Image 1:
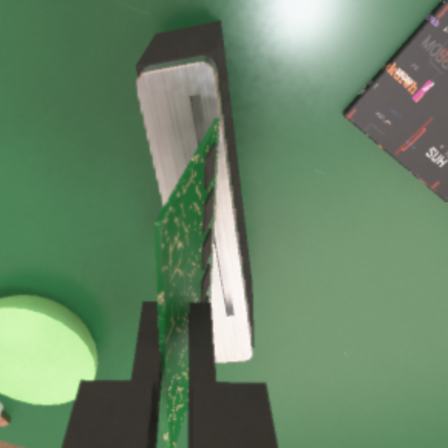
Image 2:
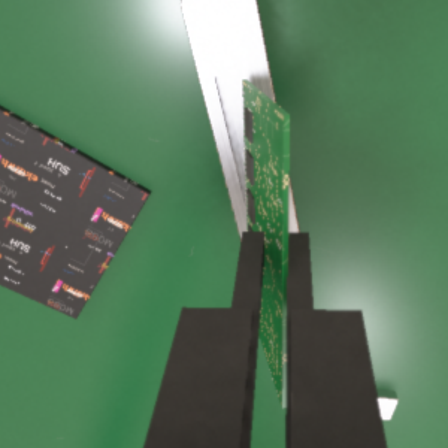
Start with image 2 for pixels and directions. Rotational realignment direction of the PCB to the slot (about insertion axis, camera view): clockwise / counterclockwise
counterclockwise

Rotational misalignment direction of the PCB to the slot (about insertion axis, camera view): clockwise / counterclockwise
clockwise

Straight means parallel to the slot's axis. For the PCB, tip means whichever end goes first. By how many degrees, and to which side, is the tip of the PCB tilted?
9.3° to the left

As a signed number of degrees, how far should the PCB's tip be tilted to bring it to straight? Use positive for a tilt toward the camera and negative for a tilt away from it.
+1.8°

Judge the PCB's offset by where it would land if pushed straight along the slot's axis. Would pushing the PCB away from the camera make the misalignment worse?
No

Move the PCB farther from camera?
Yes
